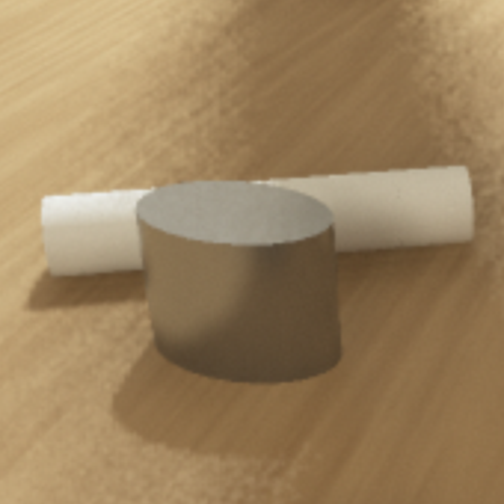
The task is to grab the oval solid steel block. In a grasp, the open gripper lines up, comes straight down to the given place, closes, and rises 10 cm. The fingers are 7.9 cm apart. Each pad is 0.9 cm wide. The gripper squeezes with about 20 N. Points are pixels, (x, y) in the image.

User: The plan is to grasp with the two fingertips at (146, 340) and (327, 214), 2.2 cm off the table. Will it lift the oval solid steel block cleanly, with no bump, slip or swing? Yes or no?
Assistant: Yes
